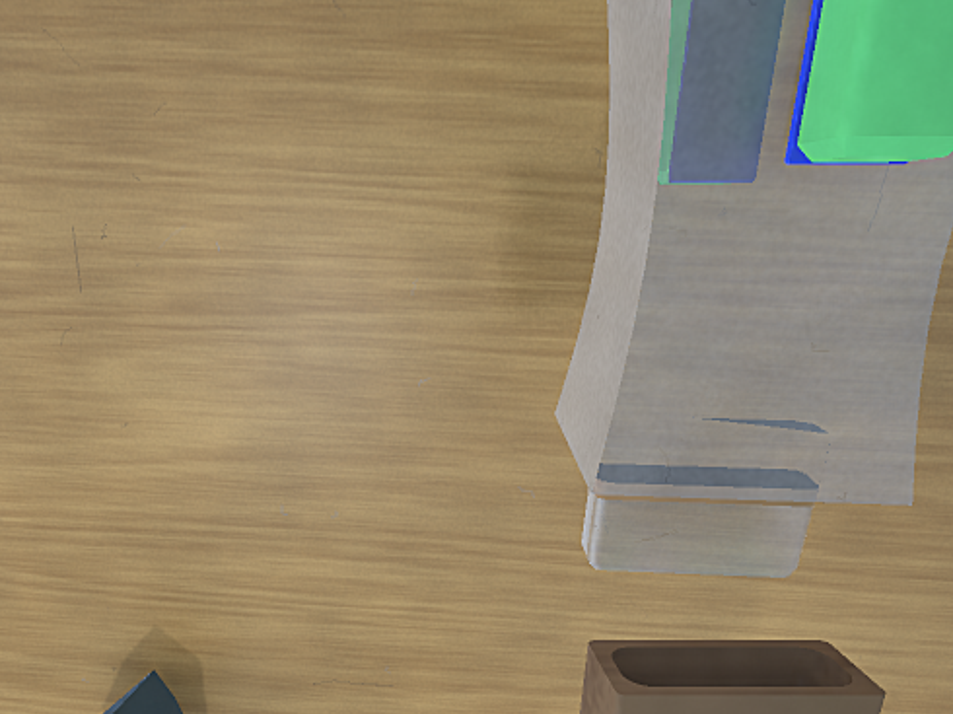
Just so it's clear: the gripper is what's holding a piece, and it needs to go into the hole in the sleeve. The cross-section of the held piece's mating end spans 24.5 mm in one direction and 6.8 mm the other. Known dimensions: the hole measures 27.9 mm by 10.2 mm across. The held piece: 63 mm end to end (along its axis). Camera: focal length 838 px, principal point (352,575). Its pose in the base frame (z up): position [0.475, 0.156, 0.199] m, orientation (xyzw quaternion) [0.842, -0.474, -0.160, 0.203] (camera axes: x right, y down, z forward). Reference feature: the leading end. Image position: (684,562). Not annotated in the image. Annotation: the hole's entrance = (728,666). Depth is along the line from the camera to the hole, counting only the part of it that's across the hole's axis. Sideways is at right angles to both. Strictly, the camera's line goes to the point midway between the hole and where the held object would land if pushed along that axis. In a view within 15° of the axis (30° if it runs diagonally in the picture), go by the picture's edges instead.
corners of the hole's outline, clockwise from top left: (605,647), (819,647), (863,686), (629,686)
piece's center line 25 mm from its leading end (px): (725,354)
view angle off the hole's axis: 64.0 degrees
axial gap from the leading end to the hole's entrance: 12.7 mm
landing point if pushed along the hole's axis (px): (669,654)
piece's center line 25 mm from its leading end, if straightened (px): (719,352)
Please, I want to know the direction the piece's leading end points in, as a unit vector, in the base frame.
[-0.86, -0.50, 0.06]
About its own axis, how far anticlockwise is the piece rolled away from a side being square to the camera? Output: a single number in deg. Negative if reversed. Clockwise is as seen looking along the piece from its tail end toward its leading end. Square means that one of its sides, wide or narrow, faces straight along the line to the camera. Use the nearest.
18.5
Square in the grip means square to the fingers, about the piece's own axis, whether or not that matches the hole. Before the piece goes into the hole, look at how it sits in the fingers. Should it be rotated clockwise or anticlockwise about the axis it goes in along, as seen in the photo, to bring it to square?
It should be rotated anticlockwise.
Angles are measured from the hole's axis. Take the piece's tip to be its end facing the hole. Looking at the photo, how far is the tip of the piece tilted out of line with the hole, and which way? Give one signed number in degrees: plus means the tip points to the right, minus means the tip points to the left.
-1.7°
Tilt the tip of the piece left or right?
Right
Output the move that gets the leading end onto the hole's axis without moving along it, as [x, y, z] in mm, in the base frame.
[3.6, -5.4, 2.6]
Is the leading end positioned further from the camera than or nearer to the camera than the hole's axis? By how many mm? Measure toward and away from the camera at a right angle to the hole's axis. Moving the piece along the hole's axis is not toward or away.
0.1 mm further
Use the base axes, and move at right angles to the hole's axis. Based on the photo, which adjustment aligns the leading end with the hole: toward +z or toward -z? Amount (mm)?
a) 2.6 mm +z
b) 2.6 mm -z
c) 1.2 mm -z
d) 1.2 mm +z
a
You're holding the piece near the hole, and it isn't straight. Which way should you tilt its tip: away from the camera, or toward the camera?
toward
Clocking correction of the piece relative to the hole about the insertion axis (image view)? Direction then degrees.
CCW 5.3 deg
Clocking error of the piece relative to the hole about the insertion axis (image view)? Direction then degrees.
CW 5.3 deg
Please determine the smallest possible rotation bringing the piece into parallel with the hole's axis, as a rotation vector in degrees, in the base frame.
[-2, 3, 0]
